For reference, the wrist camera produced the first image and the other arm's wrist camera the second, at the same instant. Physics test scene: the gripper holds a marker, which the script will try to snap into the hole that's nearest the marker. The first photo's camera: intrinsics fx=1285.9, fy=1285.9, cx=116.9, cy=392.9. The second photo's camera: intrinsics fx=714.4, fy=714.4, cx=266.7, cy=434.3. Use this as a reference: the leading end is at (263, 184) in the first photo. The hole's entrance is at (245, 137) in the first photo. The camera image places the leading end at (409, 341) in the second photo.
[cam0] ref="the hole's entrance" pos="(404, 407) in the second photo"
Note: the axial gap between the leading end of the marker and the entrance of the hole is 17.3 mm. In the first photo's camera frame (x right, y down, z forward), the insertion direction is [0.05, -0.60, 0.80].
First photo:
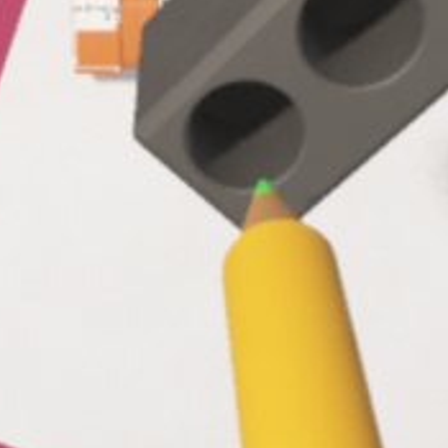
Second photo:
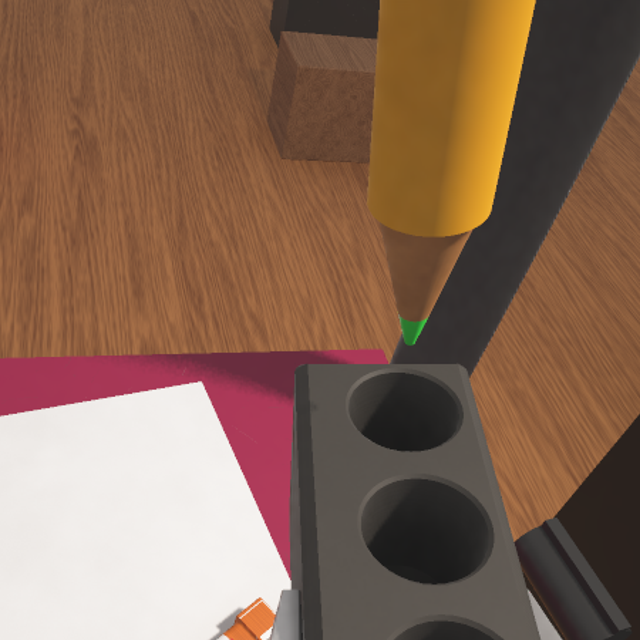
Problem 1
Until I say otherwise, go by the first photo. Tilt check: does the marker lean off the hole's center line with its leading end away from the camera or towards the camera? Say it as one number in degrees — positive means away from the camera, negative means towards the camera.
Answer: -1.5
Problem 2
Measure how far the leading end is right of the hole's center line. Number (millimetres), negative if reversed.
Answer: 2
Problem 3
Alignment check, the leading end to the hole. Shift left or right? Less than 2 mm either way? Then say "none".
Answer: left
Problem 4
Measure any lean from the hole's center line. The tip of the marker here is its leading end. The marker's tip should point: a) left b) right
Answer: b
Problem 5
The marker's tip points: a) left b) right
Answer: a
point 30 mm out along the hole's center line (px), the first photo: (250, 224)
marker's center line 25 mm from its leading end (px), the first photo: (279, 268)
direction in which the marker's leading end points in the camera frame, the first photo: [0.00, -0.61, 0.79]
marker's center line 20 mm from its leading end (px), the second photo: (424, 236)
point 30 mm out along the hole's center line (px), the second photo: (432, 270)
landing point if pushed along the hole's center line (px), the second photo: (395, 414)
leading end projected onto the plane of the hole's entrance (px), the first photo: (259, 137)
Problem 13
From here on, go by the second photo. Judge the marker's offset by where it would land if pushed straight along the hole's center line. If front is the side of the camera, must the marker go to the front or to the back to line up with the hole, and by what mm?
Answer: To the back, 2 mm.
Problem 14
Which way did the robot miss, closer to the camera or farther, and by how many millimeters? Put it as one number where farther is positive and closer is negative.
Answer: -2 mm
